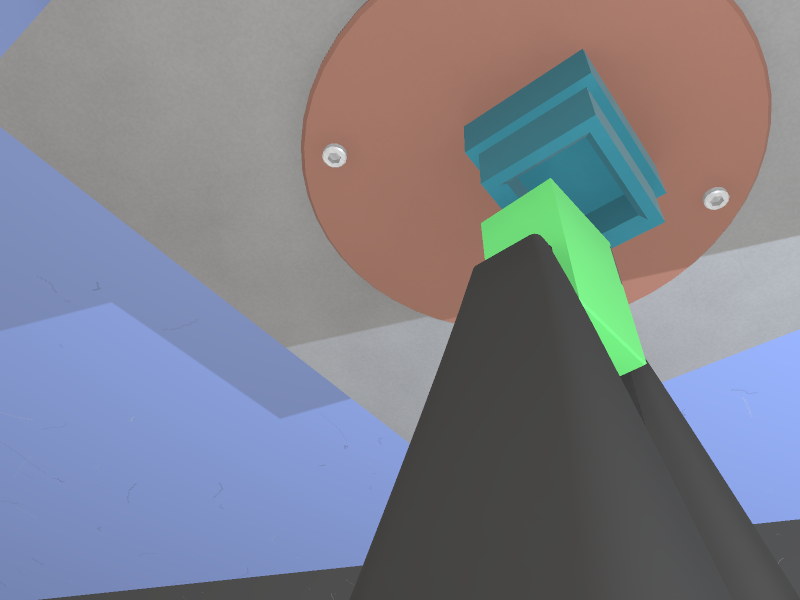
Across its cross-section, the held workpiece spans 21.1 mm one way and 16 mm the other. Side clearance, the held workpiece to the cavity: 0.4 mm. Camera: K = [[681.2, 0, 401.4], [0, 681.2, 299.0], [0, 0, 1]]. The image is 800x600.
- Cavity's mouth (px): [574, 203]
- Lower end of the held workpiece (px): [545, 231]
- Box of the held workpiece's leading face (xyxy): [480, 176, 609, 279]
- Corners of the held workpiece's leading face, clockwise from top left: [480, 222], [550, 176], [609, 241], [541, 279]
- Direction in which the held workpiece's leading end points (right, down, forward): [0.01, -0.72, 0.70]
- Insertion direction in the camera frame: [0.04, -0.69, 0.72]
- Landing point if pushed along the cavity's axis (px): [544, 224]
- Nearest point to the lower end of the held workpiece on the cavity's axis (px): [576, 210]
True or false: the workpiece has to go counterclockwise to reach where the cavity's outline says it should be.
False.
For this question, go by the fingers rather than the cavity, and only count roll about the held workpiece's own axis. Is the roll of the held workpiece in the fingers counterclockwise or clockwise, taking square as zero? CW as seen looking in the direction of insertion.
Counterclockwise
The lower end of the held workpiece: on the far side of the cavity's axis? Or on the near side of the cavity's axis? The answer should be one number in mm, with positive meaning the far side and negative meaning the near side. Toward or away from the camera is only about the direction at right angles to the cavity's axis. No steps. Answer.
+3.4
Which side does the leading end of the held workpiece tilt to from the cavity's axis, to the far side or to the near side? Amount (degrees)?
Near side, 2.7°
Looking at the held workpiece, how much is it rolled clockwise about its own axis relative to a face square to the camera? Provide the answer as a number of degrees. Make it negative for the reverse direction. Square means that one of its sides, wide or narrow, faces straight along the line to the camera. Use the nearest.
-24.9
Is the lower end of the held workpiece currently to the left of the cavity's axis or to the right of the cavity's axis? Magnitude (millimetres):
Left, 6.4 mm
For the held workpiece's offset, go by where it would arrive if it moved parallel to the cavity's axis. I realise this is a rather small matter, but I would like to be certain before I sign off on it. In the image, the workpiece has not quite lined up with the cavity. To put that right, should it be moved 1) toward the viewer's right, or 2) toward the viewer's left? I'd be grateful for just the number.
1
